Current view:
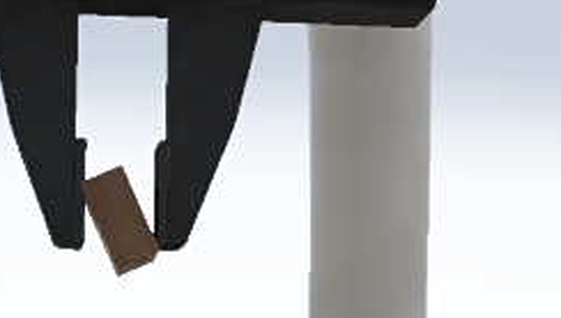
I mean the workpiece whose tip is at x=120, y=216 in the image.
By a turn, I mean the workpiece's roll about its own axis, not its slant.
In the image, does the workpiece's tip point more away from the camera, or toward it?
toward
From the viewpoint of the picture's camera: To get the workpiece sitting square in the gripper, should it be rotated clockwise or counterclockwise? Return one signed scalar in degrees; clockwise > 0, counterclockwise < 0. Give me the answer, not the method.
25
